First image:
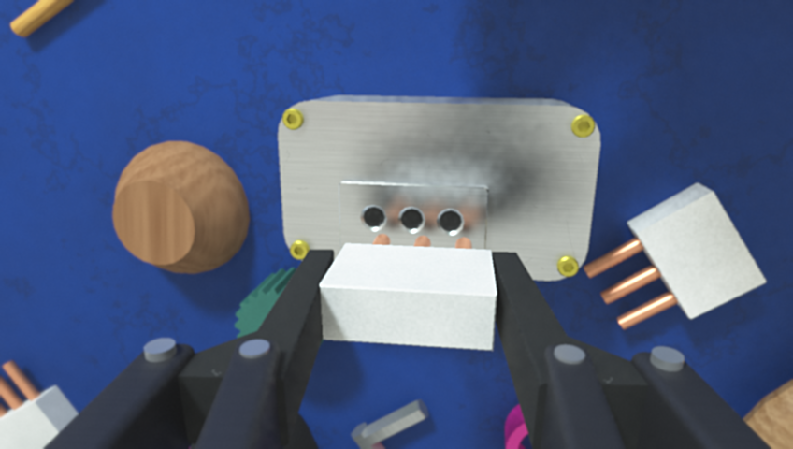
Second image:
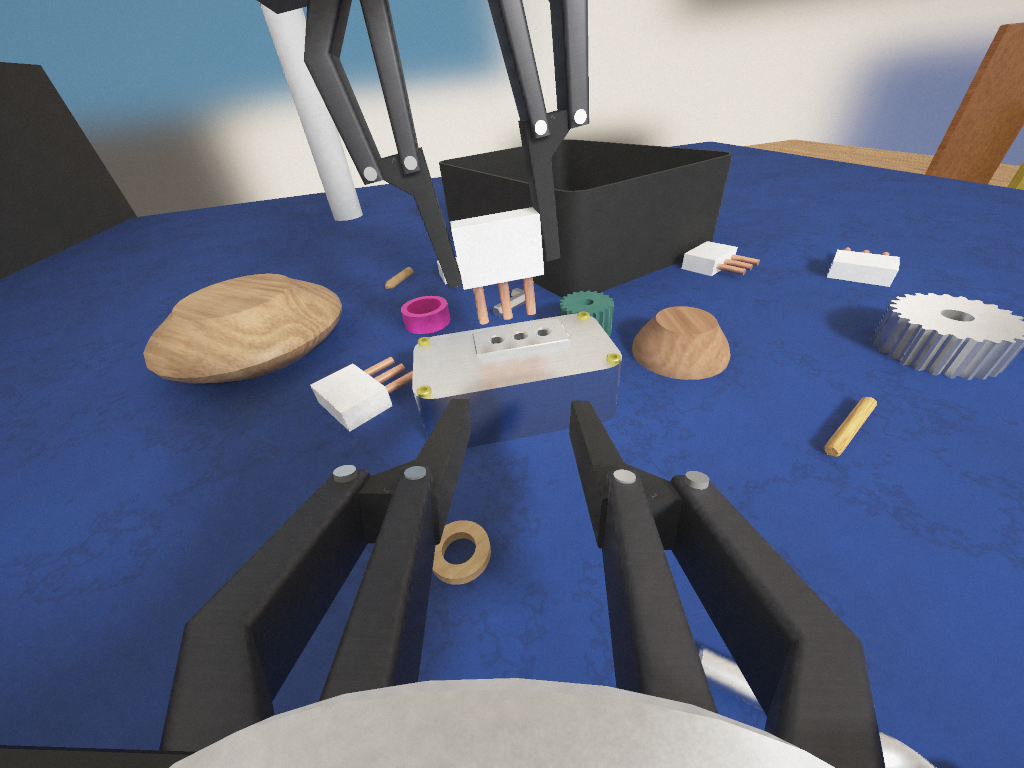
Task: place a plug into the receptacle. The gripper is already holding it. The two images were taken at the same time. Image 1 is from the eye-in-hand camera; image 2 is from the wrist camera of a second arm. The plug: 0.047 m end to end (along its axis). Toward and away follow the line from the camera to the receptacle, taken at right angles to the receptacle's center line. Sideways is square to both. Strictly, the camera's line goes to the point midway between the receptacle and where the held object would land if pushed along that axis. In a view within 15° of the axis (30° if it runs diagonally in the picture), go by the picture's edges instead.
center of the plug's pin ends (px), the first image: (422, 243)
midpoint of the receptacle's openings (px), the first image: (411, 219)
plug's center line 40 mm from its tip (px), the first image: (409, 302)
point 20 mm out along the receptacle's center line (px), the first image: (401, 239)
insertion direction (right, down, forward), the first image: [0.15, -0.29, 0.94]
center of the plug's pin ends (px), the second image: (507, 317)
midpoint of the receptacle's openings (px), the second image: (519, 335)
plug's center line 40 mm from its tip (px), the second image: (496, 235)
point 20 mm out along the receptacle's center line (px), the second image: (517, 298)
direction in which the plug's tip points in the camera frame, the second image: [0.12, 0.79, 0.60]
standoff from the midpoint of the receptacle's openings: 8.7 mm
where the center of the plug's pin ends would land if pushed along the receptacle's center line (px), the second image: (509, 332)
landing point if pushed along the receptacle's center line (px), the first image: (425, 234)
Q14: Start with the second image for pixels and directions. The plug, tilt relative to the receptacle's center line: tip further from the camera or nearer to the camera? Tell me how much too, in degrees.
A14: nearer, 1 degree
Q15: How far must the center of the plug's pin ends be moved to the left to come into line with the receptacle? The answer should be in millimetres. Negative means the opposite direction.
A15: -5.2
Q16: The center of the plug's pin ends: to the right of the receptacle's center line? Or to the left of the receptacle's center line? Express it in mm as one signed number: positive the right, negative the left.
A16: -5.2
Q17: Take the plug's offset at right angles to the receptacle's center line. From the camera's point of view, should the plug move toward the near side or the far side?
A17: Toward the near side.
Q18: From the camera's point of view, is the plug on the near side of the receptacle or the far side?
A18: The far side.
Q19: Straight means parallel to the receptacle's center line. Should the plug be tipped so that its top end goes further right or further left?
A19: right
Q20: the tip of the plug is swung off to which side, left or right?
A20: right
